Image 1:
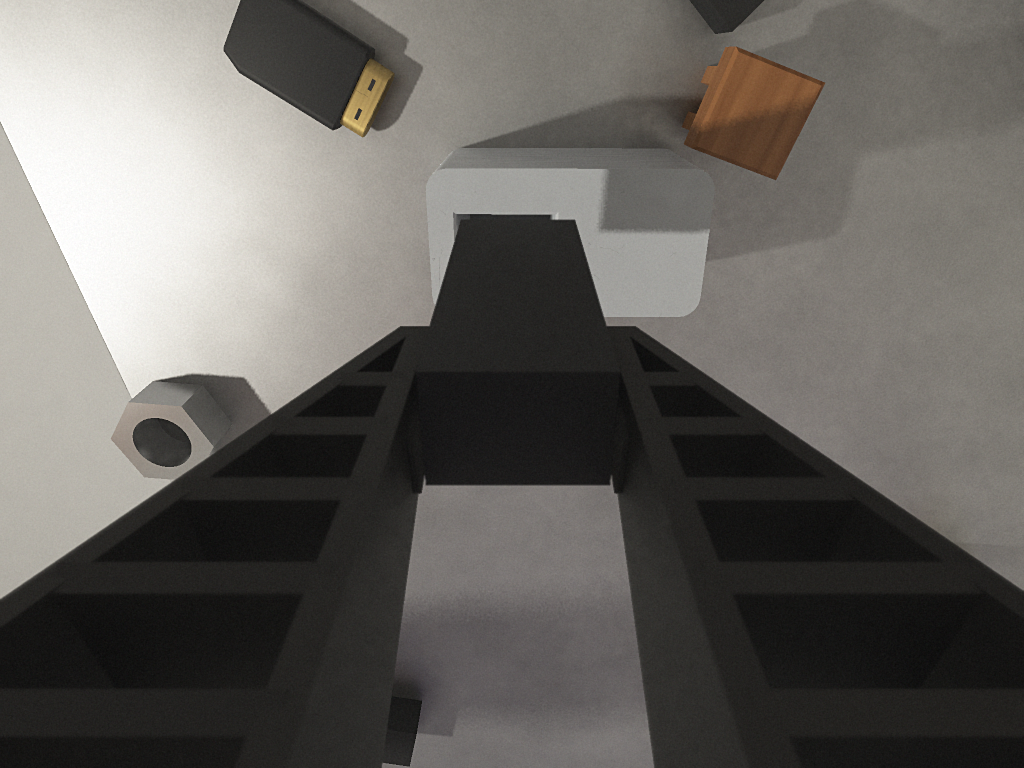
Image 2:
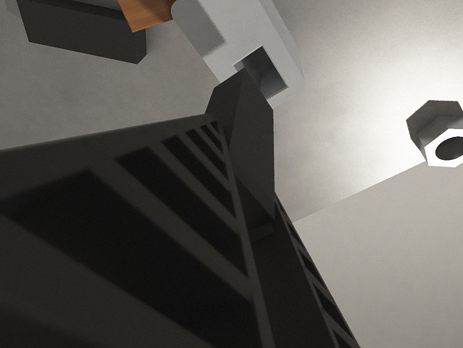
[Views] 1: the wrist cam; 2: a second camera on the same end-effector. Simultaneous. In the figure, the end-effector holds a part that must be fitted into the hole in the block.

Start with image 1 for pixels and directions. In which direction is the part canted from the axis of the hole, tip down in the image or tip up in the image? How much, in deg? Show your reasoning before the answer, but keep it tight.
Tip at (517, 258)
50 mm back along its center line: (517, 356)
If it were straight, that would be at (513, 344)
The difference has a component of 11.6 px down in the image
At about 5.76 px/mm, that's 11.6 / 5.76 = 2.0 mm
Its back end leans asin(2.0 / 50) = 2° that way, so its tip points up in the image
=> 2 deg up
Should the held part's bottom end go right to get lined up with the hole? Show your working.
Tip at (517, 258), hole at (505, 249)
Gap along the axis ≈ 27.2 mm
Pushed straight in, it lands at (519, 230)
Its miss has a component of 13.5 px right
Scale that way ≈ 3.74 px/mm
Offset = 13.5 / 3.74 = 3.6 mm
=> no
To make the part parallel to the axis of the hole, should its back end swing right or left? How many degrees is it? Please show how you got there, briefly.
Tip at (517, 258)
50 mm back along its center line: (517, 356)
If it were straight, that would be at (513, 344)
The difference has a component of 4.2 px right
At about 6.28 px/mm, that's 4.2 / 6.28 = 0.7 mm
Its back end leans asin(0.7 / 50) = 1° that way, so its tip points left
=> 1 deg left
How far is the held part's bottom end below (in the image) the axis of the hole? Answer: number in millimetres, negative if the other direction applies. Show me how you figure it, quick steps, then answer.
Tip at (517, 258), hole at (505, 249)
Gap along the axis ≈ 27.2 mm
Pushed straight in, it lands at (519, 230)
Its miss has a component of 19.7 px up in the image
Scale that way ≈ 3.72 px/mm
Offset = 19.7 / 3.72 = 5.3 mm
=> -5.3
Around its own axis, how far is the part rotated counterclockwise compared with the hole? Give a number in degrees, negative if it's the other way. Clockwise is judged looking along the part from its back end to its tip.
0
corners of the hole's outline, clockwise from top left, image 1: (455, 214), (555, 215), (553, 283), (458, 282)
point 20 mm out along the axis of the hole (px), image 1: (503, 271)
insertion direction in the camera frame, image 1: [0.01, -0.45, 0.89]
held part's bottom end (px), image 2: (244, 99)
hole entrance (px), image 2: (260, 76)
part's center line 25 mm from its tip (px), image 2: (240, 125)
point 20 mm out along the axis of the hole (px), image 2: (258, 92)
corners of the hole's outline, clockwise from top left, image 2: (233, 65), (261, 46), (286, 86), (258, 103)
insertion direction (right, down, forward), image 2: [0.12, -0.66, 0.74]
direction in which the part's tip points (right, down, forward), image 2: [0.09, -0.63, 0.77]
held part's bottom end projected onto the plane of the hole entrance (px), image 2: (248, 76)
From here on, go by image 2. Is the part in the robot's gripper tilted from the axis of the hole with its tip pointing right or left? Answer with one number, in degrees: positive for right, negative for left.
-1
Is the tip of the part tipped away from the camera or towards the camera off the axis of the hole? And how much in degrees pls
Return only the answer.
2 deg away
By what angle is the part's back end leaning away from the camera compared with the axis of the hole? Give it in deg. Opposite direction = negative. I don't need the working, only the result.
-2
